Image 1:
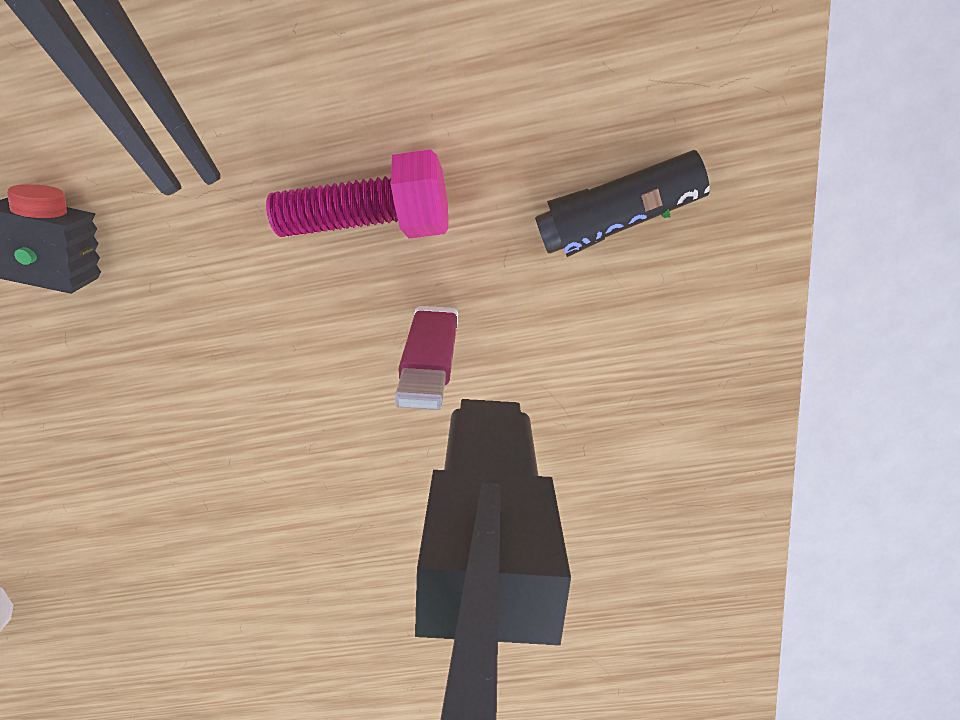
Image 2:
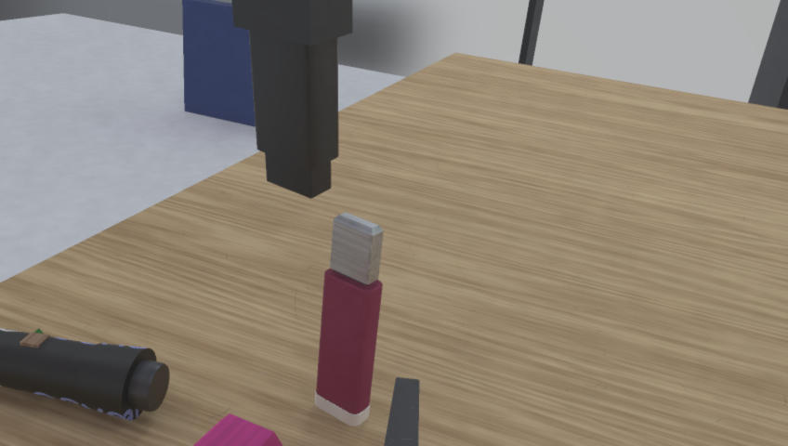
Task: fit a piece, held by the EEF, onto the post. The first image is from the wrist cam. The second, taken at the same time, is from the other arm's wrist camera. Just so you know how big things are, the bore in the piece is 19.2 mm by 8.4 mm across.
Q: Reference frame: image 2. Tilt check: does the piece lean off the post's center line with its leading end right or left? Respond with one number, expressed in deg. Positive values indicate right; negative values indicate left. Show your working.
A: Leading end at (298, 184)
50 mm back along its center line: (293, 46)
If it were straight, that would be at (306, 43)
The difference has a component of 11.7 px left
At about 3.09 px/mm, that's 11.7 / 3.09 = 3.8 mm
Its rear end leans asin(3.8 / 50) = 4° that way, so its leading end points right
So: 4
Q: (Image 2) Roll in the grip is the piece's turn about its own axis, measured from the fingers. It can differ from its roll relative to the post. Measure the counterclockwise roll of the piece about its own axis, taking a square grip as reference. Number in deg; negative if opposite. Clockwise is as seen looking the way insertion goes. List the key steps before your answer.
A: Across its leading end, its midline runs from (276, 176) to (322, 193)
Square in the fingers, that would run from (276, 176) to (322, 193)
So it's rolled about 0°
So: 0
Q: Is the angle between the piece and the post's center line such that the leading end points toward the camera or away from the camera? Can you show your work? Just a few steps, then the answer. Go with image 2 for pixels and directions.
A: If it were straight, the piece would be seen about 68° from end-on
It's seen about 63° from end-on
Its rear end leans 68 - 63 = 5° toward the camera, so its leading end points away from the camera
So: Away
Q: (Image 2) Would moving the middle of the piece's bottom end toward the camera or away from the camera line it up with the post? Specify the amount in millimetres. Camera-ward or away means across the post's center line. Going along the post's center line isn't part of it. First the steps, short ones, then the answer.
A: Image 2: leading end at (298, 184), post at (358, 219)
Image 1: leading end at (489, 413), post at (417, 403)
Let g be the gap along the axis, d the offset away from image 2's camera, and s the offset to the right in image 2
s ≈ -21.7 mm
In image 2 it looks 10.6 mm out along the axis: 0.91 g + 0.41 d + 0.02 s = 10.6
In image 1 it looks 26.9 mm across the axis (right is positive): 0.75 d - 0.66 s = 26.9
Solving: g = 4.6 mm, d = 16.8 mm
So: Toward, 16.8 mm
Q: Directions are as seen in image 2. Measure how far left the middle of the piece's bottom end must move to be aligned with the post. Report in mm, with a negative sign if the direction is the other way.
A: -21.7
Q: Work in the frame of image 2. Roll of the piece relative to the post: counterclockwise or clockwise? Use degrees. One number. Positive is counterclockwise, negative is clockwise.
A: 0
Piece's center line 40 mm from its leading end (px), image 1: (490, 472)
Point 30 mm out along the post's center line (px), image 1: (407, 452)
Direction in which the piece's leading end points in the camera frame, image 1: [0.01, -0.37, 0.93]
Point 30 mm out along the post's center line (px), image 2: (366, 136)
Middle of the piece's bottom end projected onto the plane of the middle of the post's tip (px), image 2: (298, 196)
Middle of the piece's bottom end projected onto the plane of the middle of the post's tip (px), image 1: (489, 406)
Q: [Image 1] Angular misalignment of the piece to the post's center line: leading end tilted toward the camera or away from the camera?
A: Away
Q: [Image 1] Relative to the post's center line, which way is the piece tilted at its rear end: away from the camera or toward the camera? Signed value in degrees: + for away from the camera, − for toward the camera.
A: -7
